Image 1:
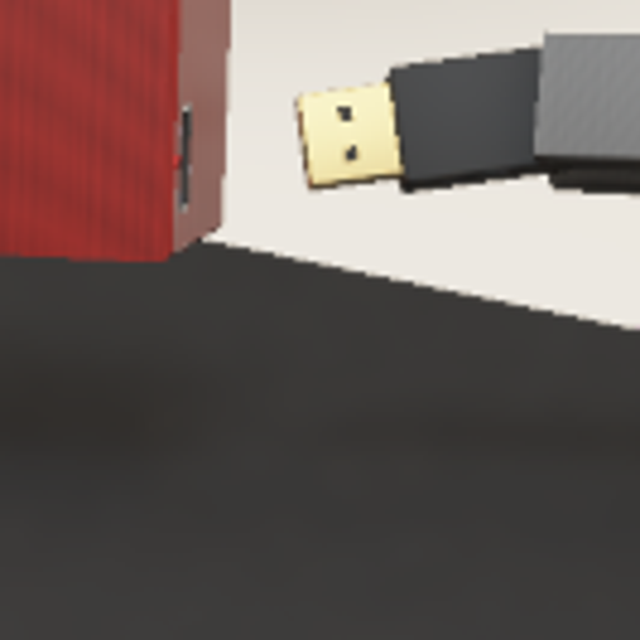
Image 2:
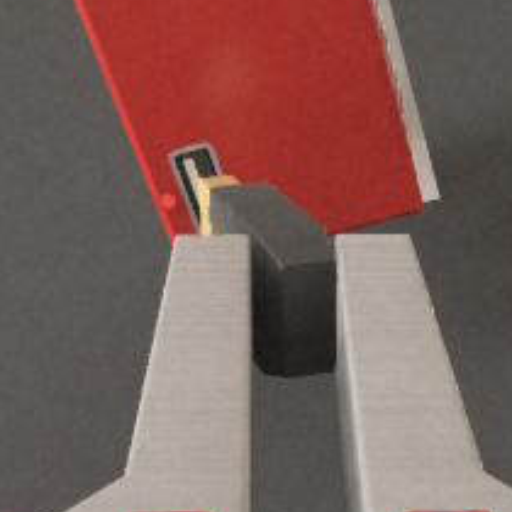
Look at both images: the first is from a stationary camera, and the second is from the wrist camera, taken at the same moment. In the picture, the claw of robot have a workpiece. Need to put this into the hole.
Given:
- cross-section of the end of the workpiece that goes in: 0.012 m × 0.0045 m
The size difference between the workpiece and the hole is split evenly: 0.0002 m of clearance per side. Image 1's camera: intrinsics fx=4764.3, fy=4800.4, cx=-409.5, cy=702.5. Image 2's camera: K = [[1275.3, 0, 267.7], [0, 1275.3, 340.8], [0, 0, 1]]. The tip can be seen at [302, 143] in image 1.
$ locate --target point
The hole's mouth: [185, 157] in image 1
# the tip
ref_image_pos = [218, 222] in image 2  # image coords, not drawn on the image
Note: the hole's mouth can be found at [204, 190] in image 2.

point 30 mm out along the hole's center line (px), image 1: [415, 168]
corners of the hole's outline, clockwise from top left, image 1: [183, 111], [190, 108], [187, 203], [179, 207]
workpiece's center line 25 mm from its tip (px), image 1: [494, 117]
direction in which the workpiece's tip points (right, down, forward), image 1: [-0.99, 0.13, 0.03]
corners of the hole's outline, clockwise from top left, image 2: [173, 156], [207, 146], [235, 223], [202, 232]
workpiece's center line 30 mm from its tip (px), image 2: [283, 291]
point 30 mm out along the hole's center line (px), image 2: [196, 306]
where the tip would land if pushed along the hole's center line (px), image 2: [220, 171]
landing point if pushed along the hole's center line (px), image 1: [190, 139]
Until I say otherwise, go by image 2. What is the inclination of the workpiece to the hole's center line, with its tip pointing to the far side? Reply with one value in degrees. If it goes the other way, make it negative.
15
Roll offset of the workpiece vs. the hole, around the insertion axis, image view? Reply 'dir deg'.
cw 17
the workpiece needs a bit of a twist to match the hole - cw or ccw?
ccw
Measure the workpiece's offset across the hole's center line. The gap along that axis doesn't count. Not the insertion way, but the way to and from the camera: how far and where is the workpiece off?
3.1 mm too close to the camera
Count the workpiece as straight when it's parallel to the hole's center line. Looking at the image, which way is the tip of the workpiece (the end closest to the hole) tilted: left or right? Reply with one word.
left
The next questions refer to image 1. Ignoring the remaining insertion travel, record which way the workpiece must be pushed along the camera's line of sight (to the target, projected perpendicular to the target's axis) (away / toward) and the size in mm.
Toward, 2.8 mm
